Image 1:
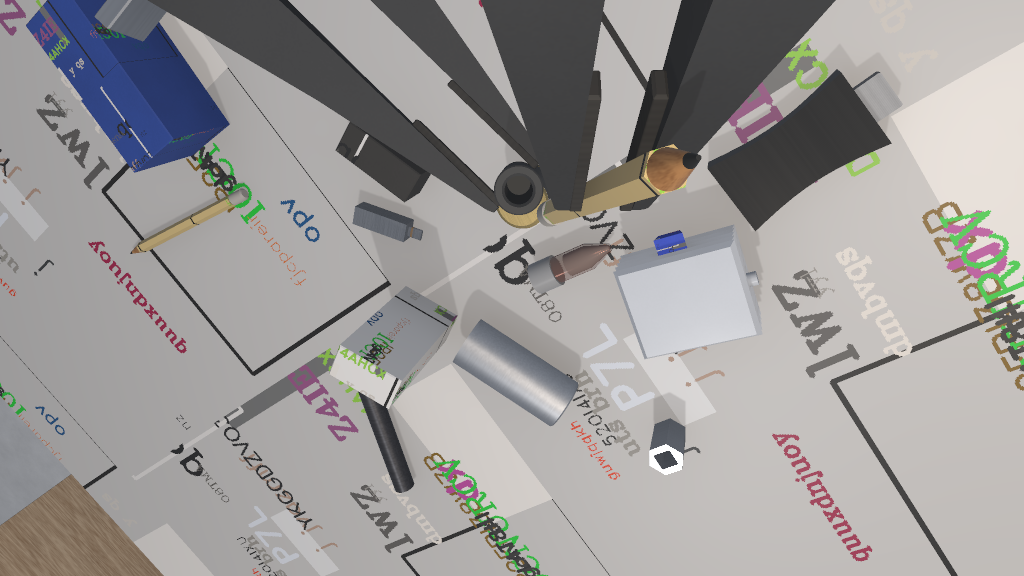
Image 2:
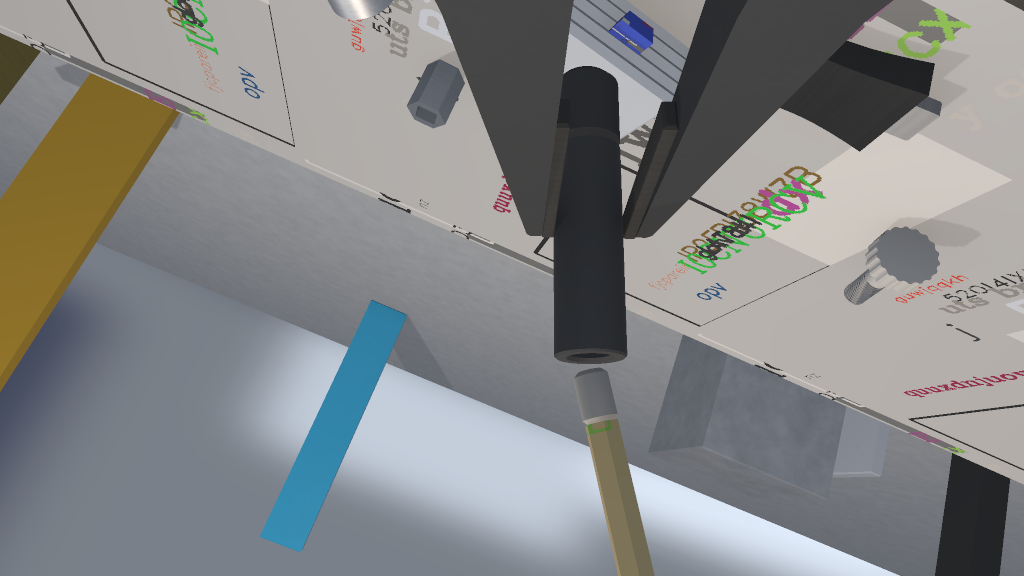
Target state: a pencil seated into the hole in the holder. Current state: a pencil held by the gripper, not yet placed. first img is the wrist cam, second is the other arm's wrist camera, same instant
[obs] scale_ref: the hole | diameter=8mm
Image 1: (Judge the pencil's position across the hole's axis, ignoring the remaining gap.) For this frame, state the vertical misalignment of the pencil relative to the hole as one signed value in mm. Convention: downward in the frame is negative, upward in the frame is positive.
-6.5 mm
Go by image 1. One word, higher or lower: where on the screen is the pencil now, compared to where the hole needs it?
lower
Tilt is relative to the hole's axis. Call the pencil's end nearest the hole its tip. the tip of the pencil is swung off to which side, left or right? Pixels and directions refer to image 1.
left
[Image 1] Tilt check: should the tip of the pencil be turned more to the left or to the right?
right
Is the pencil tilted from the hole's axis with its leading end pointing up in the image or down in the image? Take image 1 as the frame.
Down
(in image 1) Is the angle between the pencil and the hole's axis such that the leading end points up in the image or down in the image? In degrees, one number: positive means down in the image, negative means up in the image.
9
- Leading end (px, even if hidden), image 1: [548, 213]
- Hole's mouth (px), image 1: [518, 190]
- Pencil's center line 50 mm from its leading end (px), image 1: [590, 198]
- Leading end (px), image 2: [589, 371]
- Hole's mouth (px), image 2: [590, 358]
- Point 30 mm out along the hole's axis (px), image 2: [593, 522]
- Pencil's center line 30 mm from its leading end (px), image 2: [623, 521]
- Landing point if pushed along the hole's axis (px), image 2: [589, 367]
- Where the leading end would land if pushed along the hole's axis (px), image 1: [548, 213]
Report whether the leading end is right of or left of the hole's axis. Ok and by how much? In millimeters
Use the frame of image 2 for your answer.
Left, 0.3 mm
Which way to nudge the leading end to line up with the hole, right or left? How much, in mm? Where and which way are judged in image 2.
Right, 0.3 mm
